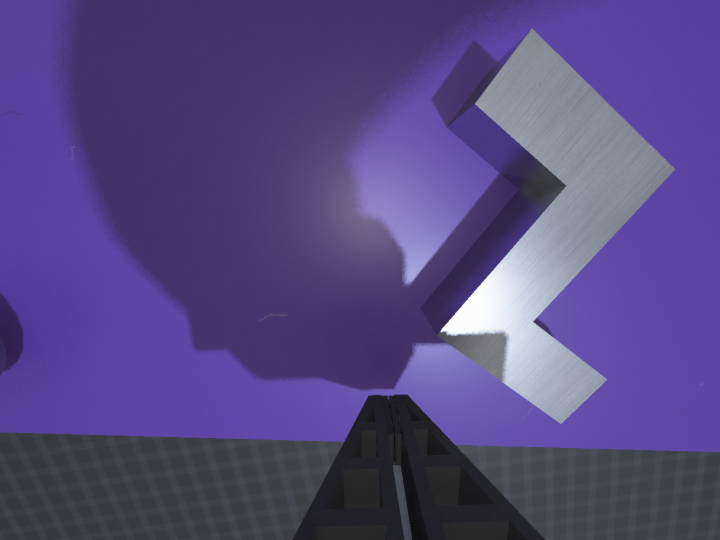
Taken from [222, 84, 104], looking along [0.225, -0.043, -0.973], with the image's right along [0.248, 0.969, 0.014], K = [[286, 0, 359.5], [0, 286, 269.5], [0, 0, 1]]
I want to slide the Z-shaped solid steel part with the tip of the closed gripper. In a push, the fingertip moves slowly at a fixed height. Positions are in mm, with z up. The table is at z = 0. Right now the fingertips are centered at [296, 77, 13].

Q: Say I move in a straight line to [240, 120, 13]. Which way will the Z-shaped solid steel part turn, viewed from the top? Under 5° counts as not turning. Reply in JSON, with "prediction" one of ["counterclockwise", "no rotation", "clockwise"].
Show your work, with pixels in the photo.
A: The push goes from [387, 408] to [478, 229].
In the photo, it goes mostly up.
The center of mass is at [525, 250].
The push's line passes left of the center of mass.
Pushing up, left of the center of mass, turns it clockwise.
Answer: {"prediction": "clockwise"}

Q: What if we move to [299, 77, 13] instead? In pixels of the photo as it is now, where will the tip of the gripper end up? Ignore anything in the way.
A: [389, 414]
